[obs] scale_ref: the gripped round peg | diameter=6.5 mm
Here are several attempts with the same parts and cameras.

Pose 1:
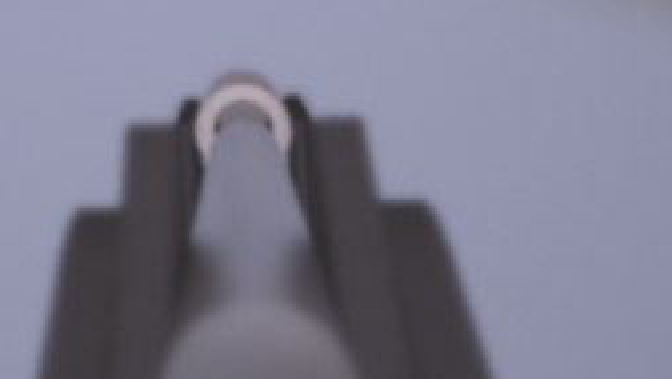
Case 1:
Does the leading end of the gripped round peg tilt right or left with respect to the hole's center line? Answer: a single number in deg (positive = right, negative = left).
0
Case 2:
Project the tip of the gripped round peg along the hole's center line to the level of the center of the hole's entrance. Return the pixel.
(243, 130)

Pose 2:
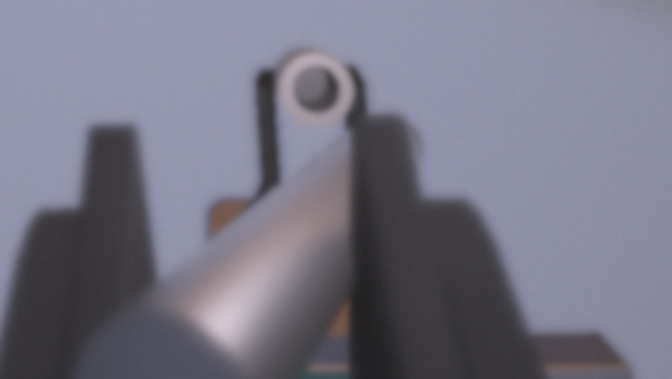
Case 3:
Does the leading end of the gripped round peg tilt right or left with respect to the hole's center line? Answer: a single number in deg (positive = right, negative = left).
15
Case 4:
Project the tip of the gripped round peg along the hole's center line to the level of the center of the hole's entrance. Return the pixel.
(327, 97)

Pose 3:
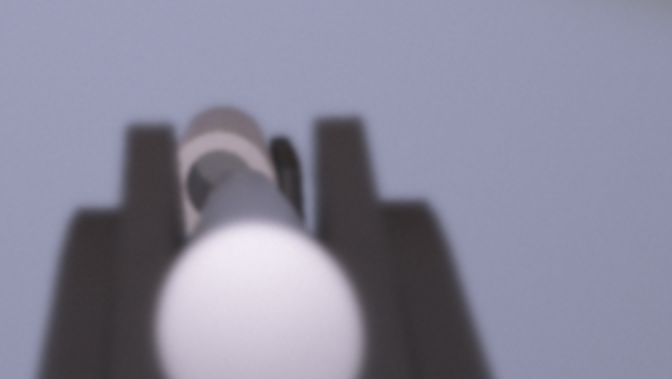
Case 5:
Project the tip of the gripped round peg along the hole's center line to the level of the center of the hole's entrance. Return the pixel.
(244, 192)

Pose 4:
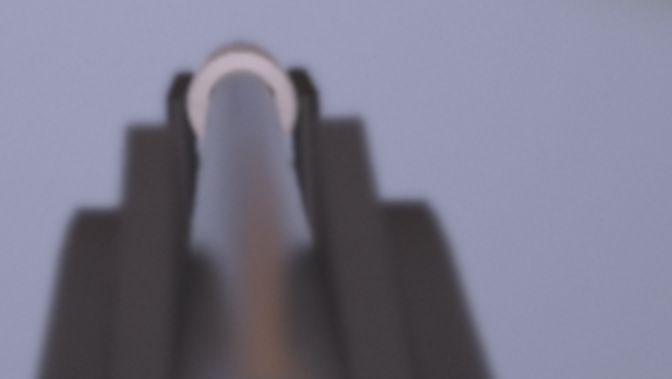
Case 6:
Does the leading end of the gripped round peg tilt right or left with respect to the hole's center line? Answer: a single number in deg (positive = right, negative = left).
0
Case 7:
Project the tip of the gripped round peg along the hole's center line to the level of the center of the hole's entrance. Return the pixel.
(241, 104)

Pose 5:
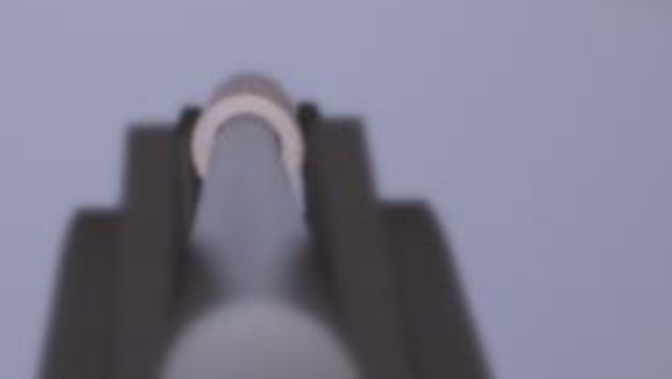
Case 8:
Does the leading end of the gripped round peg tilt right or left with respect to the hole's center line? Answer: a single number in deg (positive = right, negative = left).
-1
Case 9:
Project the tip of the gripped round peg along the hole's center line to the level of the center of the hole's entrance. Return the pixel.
(246, 146)

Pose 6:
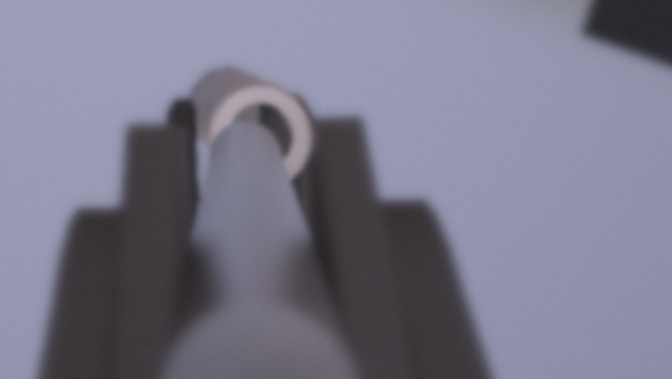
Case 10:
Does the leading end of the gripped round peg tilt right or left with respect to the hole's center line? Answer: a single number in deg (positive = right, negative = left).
8
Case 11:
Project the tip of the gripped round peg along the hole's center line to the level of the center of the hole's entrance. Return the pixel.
(224, 137)

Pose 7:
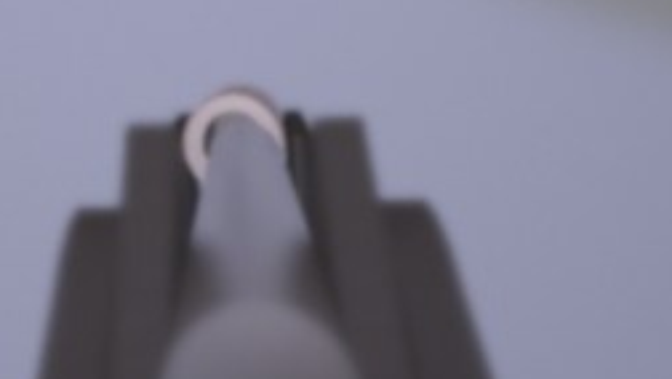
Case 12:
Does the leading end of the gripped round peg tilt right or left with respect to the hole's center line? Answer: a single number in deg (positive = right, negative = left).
-2
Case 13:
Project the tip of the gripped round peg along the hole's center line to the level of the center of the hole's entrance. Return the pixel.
(249, 142)

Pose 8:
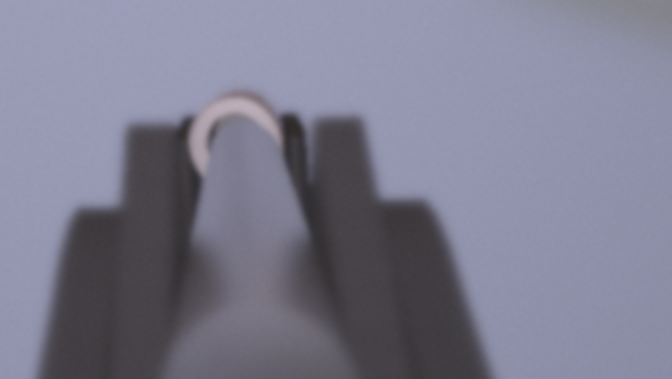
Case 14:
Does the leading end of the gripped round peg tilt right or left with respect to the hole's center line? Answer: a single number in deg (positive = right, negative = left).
-2
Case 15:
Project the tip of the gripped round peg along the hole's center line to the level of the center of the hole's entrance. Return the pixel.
(251, 137)
